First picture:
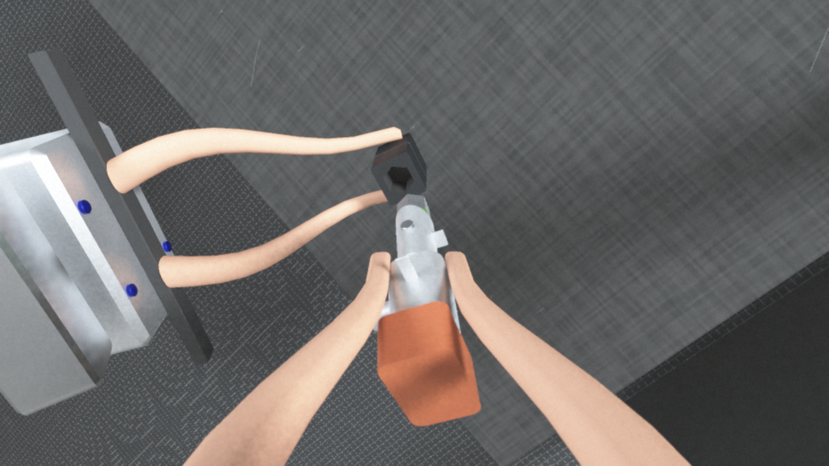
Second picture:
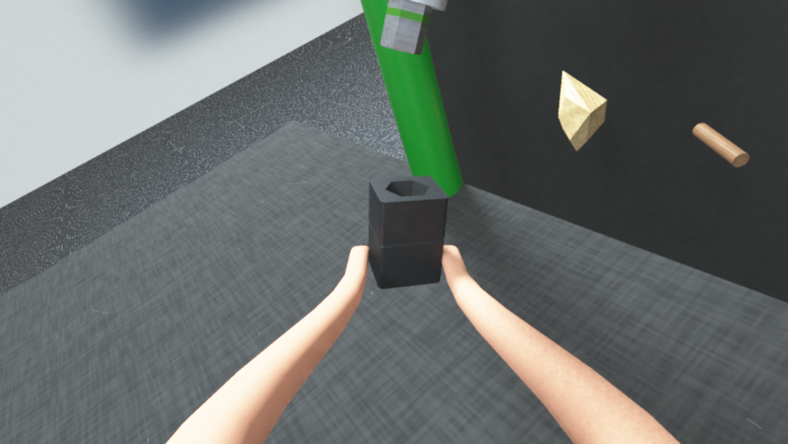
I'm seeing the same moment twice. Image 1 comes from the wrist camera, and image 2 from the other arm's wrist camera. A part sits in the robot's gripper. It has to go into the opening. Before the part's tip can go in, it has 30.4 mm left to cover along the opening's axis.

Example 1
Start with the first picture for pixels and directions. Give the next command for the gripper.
Tilt the part's back end 7 degrees to the left and 9 degrees nearer to the camera, pivoting on its tip. Roll it 6 degrees anticlockwise, as seen from its back end. Move the part 5.6 mm to the left and 4.9 mm further from the camera. Then slide it straight in.
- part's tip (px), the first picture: (412, 206)
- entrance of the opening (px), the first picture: (398, 179)
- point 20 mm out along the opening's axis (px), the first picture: (394, 203)
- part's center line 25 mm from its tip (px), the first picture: (418, 262)
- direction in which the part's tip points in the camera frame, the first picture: [-0.06, -0.62, 0.78]
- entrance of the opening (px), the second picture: (407, 188)
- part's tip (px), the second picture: (400, 50)
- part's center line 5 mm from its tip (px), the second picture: (405, 26)
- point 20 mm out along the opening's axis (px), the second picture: (411, 104)
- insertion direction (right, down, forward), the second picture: [-0.03, 0.89, 0.45]
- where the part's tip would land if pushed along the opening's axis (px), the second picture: (395, 177)
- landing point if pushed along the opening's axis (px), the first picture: (416, 169)
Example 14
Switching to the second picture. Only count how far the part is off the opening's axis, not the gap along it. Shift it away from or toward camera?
Toward
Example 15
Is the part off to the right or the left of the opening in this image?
The left
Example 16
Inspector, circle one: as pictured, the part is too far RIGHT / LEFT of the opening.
Left
